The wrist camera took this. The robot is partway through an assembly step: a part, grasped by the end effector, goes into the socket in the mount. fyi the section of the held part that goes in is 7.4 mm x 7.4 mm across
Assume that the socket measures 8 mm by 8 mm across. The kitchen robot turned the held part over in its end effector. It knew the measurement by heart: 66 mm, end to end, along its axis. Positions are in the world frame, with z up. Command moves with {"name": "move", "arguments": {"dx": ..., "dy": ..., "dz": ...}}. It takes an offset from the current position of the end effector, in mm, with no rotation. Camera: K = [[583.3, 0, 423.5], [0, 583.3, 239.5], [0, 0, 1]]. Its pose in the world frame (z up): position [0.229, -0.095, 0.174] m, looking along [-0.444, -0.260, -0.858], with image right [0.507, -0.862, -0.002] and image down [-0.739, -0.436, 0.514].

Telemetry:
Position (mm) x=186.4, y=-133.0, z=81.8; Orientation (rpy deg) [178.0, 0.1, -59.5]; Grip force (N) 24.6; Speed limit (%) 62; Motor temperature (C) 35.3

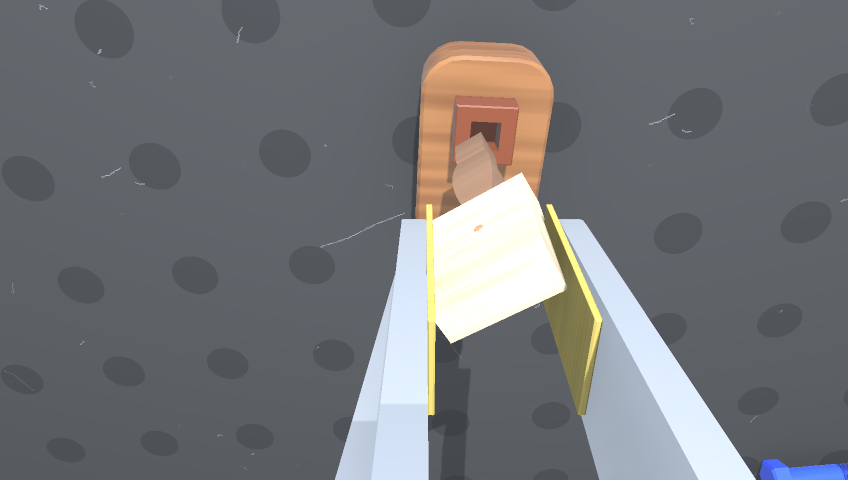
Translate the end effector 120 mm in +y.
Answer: {"name": "move", "arguments": {"dx": 0.0, "dy": 120.0, "dz": 0.0}}

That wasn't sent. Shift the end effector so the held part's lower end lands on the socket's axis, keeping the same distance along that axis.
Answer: {"name": "move", "arguments": {"dx": 2.0, "dy": -2.7, "dz": 0.0}}
